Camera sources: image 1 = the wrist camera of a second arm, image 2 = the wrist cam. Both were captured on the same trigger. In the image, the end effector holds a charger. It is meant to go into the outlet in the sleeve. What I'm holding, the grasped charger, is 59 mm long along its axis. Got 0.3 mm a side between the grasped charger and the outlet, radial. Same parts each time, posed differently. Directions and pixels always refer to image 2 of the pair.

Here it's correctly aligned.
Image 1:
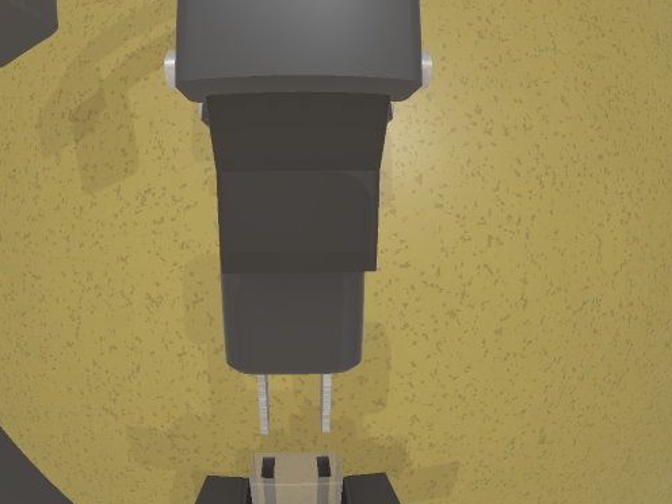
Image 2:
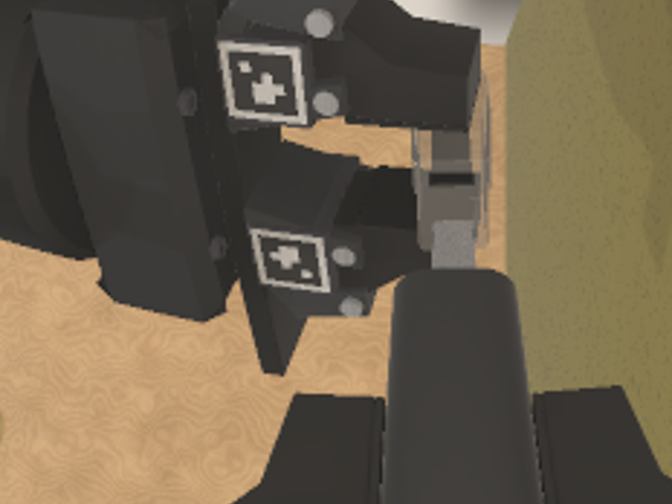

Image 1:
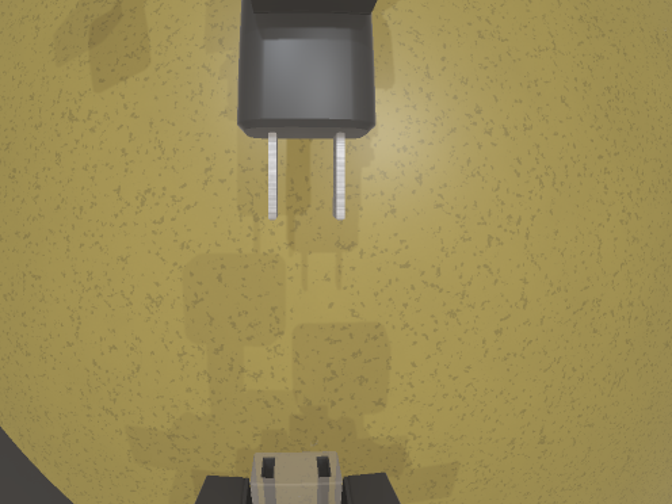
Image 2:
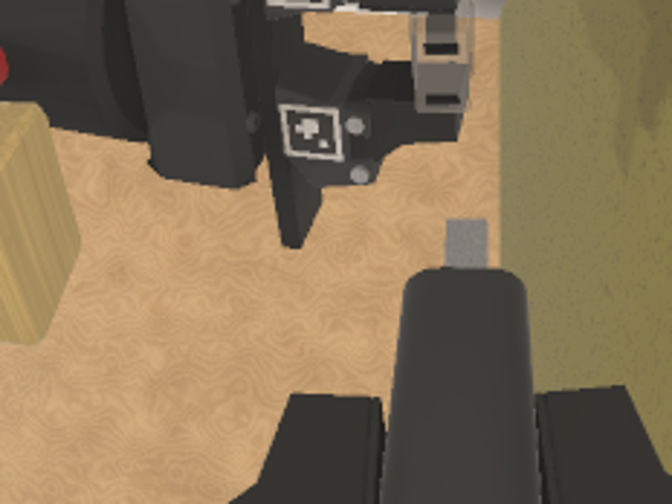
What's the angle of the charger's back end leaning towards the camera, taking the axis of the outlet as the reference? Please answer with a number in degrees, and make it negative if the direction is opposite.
-1
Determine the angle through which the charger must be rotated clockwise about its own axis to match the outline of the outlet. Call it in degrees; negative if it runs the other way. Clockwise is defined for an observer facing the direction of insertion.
0
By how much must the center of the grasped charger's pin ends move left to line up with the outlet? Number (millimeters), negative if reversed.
+4

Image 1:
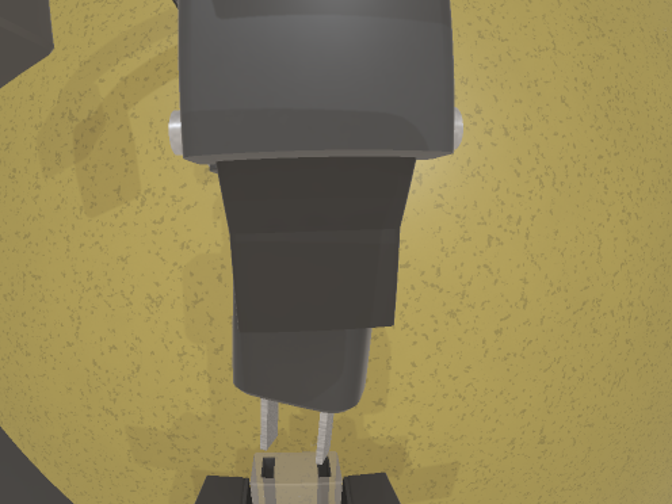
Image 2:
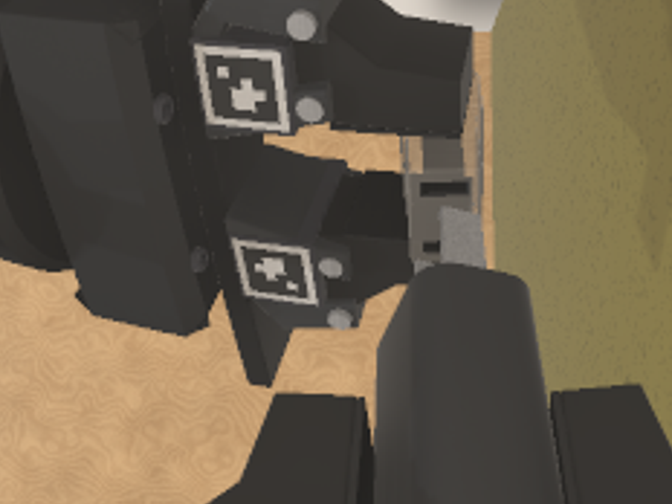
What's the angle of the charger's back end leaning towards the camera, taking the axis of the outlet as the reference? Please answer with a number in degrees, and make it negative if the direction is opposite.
-4
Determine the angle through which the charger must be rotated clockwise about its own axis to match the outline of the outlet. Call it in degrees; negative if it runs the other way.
-21
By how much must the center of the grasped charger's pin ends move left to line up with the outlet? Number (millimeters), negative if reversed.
0

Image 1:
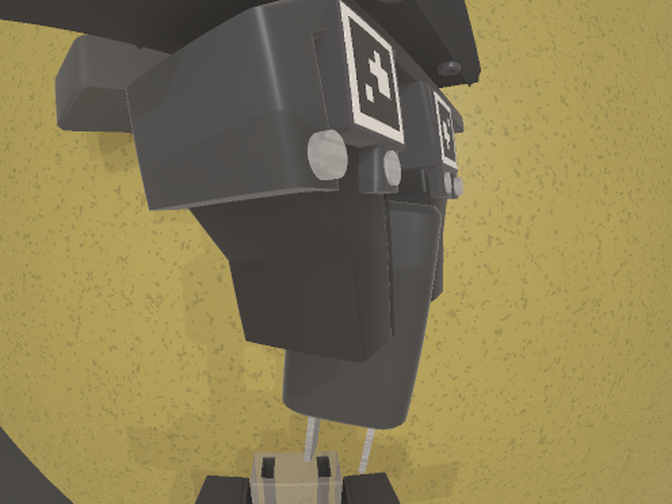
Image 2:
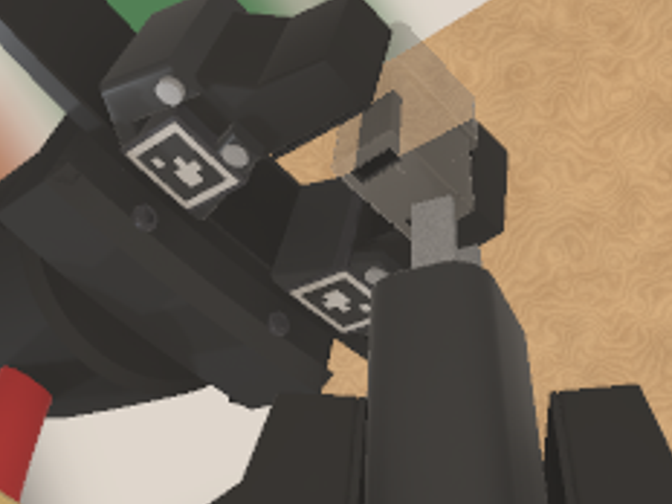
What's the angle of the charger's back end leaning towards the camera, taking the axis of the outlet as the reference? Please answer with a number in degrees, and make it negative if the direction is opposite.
-5
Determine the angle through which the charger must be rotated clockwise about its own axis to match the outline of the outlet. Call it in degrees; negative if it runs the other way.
-19
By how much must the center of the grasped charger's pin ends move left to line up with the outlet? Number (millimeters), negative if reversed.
+7

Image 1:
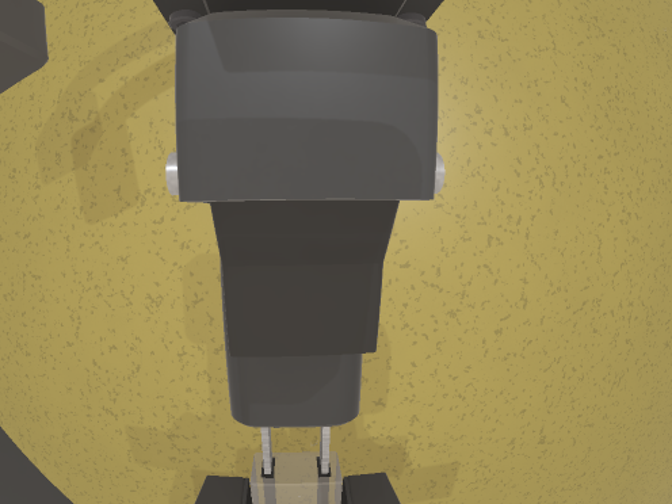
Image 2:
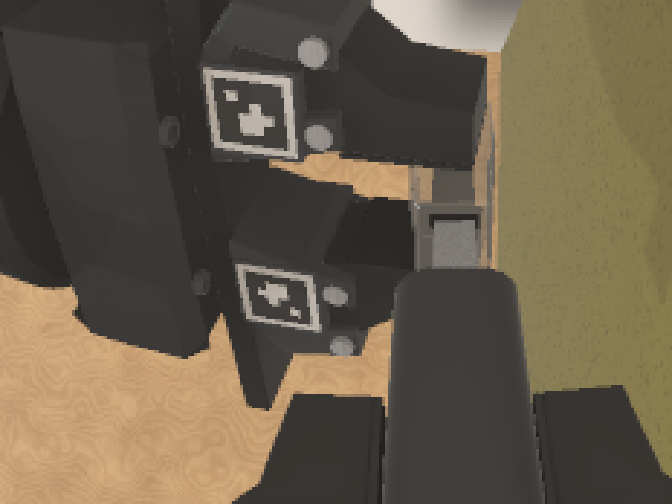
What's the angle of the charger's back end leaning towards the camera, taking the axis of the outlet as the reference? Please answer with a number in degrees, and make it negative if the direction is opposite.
0
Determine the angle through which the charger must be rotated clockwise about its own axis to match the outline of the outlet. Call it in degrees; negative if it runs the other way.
0
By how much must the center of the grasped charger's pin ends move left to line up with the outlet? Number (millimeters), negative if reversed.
0

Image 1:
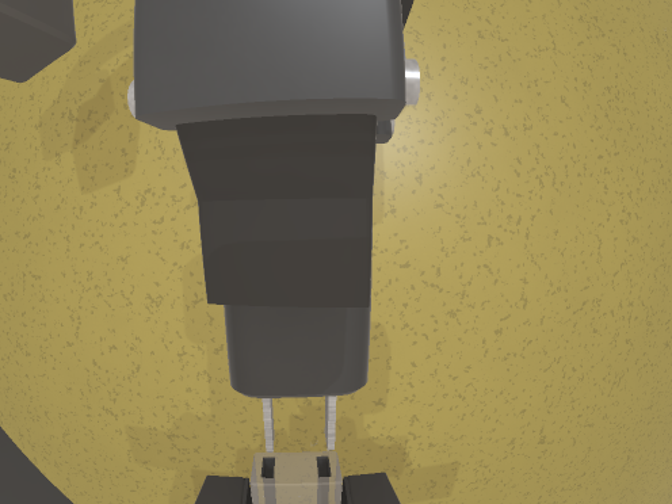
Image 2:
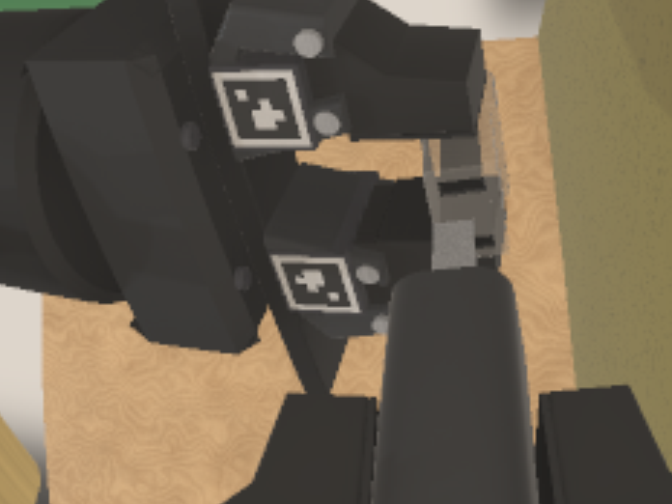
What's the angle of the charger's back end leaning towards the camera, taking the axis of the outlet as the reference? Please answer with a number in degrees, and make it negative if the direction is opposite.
0
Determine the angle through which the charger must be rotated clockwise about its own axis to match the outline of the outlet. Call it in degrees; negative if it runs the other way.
+1
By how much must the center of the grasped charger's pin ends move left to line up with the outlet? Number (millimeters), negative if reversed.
-1
